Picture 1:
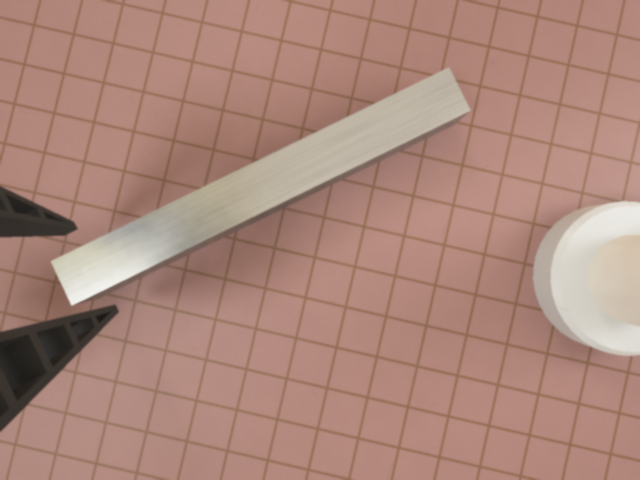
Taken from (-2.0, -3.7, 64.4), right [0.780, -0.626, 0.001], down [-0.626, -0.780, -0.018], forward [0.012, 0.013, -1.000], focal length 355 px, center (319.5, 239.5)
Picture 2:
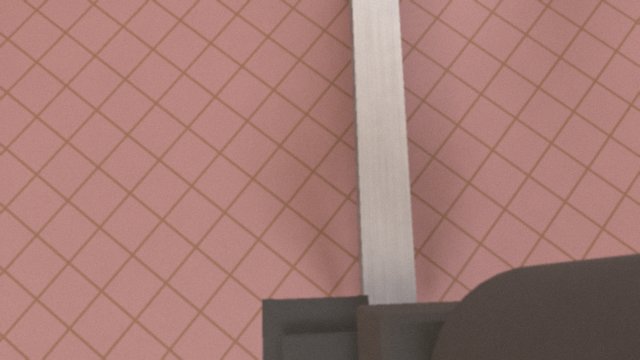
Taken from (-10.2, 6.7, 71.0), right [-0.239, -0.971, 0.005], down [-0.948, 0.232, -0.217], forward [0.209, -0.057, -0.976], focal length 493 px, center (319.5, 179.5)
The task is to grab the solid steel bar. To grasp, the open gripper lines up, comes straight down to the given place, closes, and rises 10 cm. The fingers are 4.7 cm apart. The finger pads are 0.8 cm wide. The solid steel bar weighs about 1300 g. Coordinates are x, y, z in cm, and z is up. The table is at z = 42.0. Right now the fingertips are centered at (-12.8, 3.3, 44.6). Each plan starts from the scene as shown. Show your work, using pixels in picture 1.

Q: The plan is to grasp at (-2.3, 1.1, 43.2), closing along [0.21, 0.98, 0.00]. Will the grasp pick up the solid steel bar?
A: Open fingertips: (247, 151) and (282, 221)
Their height above the table: 1.2 cm
Way in: clear.
The fingers overlap it by 1.2 cm from their tips.
Width at the pads: 2.7 cm
Once gripped, the pads press on it head-on.
Weight: about 1300 g
Center of mass: (264, 188), 0.1 cm horizontally from the middle of where it's gripped
The pads can hold that.
Answer: Yes

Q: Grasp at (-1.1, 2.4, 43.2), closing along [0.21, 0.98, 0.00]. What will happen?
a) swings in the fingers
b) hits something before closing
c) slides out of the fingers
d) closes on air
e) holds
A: Open fingertips: (250, 124) and (285, 193)
Their height above the table: 1.2 cm
Way in: a finger hits the solid steel bar at (293, 194).
Answer: b

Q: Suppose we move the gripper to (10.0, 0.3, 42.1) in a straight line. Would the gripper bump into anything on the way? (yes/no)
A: Path of the gripper's tip: (90, 270) to (427, 78)
Height above the table: 2.6 cm to 0.1 cm
After 11.6 cm, a finger hits the solid steel bar at (295, 196).
Answer: yes
